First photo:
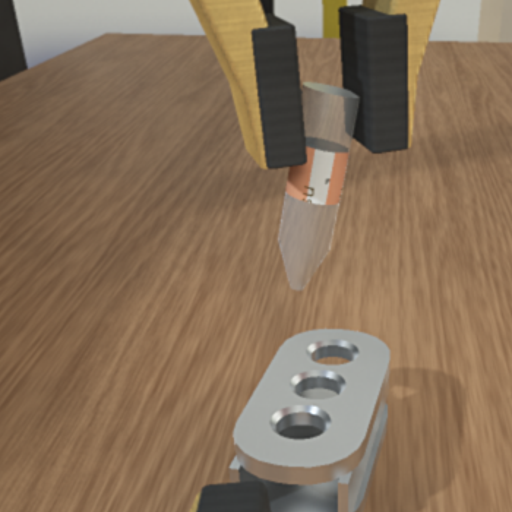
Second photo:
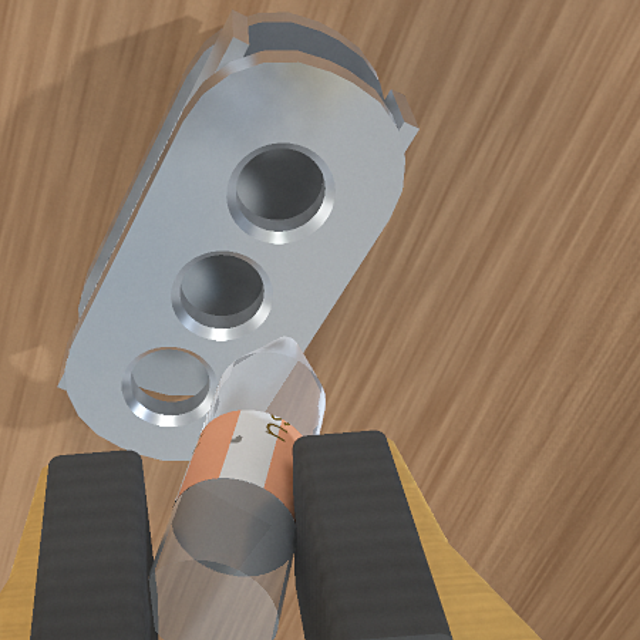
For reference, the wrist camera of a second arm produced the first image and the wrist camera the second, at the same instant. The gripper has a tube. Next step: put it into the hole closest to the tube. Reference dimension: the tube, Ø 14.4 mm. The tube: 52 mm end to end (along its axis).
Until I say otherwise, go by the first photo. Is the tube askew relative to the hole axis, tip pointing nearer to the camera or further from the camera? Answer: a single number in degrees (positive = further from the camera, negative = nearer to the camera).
-2
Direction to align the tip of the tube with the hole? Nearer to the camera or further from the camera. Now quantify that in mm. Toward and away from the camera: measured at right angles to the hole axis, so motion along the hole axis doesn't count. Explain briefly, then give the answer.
The first photo: tip at [296, 288], hole at [300, 421]
The second photo: tip at [286, 347], hole at [280, 194]
Let g be the gap along the axis, d the offset away from the first photo's camera, and s the offset to the right in the first photo
s ≈ 0.2 mm
In the first photo it looks 37.5 mm out along the axis: 0.83 g + 0.56 d = 37.5
In the second photo it looks 21.4 mm out along the axis: 0.41 g + 0.86 d - 0.3 s = 21.4
Solving: g = 41.8 mm, d = 5.0 mm
Answer: Nearer, 5.0 mm
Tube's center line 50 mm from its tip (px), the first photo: [329, 100]
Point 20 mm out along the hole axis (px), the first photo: [298, 365]
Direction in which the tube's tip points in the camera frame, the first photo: [-0.21, 0.84, 0.51]
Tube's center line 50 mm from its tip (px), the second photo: [213, 596]
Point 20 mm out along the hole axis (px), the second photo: [286, 246]
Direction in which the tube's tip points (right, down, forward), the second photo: [0.23, -0.54, 0.81]
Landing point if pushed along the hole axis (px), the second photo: [273, 220]
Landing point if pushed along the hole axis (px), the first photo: [300, 412]
